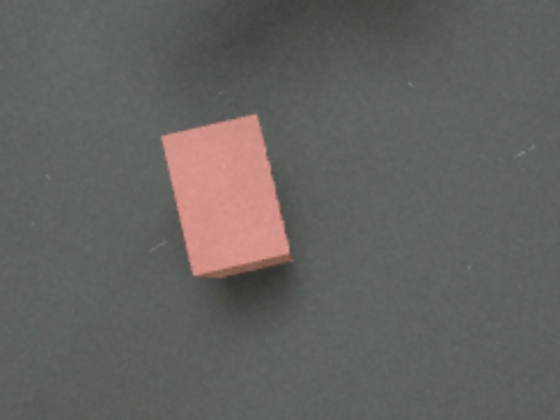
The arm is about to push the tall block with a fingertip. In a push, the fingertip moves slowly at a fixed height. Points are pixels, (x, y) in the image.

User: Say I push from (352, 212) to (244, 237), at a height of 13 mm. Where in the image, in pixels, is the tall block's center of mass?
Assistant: (235, 206)

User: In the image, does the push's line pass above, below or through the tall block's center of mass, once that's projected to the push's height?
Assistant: Below it

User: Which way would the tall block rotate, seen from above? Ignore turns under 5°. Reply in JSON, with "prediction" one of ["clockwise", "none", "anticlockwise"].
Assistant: {"prediction": "clockwise"}
